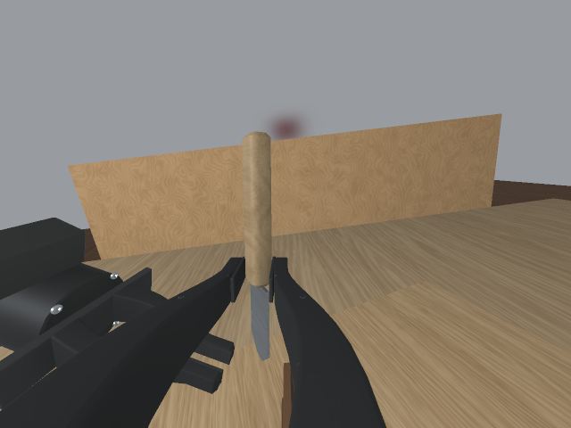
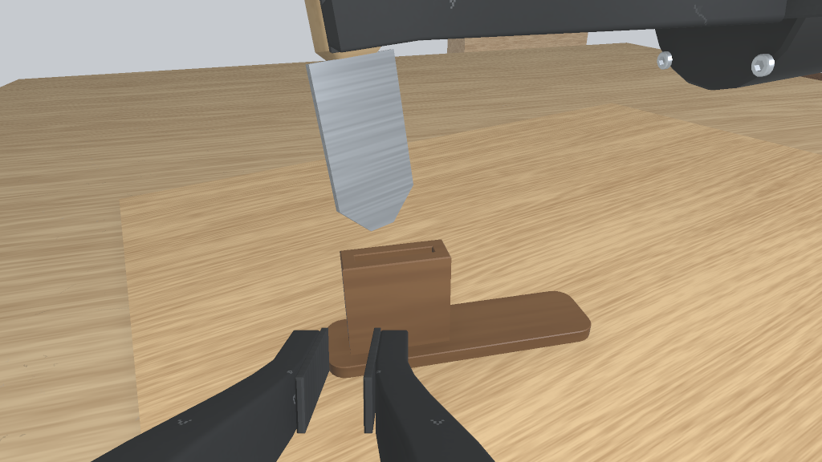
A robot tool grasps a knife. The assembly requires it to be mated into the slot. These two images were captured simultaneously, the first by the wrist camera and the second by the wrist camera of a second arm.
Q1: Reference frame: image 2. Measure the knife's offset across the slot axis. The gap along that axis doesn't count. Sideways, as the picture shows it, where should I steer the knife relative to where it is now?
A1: Further right

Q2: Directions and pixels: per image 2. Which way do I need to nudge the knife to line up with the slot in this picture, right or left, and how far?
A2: Right, 3.3 mm

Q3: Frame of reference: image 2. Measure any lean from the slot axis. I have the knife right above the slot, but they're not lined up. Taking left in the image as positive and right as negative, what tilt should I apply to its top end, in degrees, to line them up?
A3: -7°

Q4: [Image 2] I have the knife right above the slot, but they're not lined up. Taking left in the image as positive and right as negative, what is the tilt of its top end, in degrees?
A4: 7°

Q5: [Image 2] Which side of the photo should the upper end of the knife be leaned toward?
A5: The right.

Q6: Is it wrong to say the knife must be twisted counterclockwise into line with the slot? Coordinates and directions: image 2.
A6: Yes

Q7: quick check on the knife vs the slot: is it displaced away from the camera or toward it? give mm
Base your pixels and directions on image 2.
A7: toward the camera, 16.8 mm

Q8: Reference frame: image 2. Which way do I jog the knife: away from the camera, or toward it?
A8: away

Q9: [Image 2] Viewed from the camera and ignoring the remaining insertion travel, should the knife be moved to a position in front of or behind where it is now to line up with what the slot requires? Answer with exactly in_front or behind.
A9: behind

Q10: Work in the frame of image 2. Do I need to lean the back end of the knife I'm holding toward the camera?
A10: Yes.

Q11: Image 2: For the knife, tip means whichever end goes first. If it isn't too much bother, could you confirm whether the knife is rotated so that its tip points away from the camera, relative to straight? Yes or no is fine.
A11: No

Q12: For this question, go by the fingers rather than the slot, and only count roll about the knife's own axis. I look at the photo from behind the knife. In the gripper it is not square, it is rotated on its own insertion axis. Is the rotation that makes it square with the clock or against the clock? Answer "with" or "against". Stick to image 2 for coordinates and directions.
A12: with
